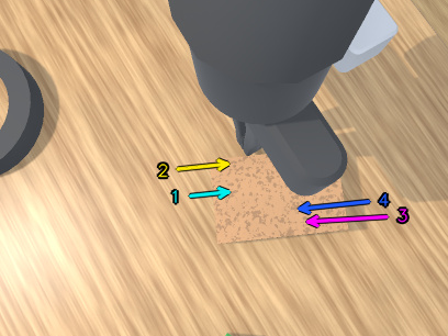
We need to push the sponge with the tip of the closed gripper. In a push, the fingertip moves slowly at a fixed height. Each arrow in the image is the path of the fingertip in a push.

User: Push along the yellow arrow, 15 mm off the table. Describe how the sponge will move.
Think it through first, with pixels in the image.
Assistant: The push goes from (178, 169) to (227, 163).
In the image, it goes mostly right.
The center of mass is at (276, 196).
The push's line passes above the center of mass.
Pushing right, above the center of mass, turns it clockwise.
Answer: It slides, and turns clockwise by about 10° (seen from above).
